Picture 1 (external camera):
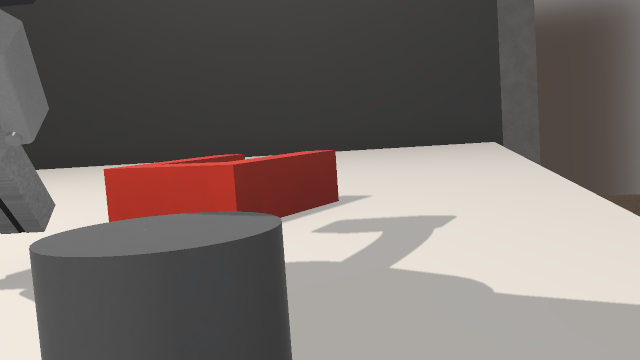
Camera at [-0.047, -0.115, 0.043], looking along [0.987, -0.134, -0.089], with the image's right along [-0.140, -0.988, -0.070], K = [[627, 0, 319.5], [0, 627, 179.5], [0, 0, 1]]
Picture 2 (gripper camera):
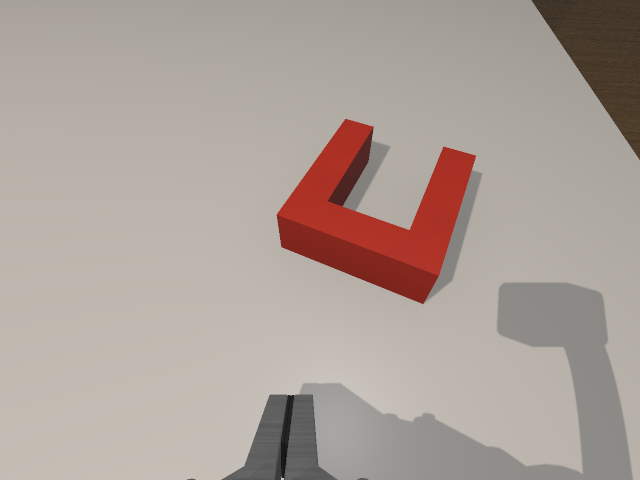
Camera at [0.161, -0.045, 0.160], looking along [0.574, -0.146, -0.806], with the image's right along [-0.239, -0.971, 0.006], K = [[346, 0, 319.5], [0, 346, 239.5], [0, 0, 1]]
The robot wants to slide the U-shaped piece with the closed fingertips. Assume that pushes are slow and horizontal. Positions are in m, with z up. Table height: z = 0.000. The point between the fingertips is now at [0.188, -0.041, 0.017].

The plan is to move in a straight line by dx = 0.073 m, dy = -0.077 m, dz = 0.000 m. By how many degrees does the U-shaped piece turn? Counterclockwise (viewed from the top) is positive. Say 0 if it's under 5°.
25
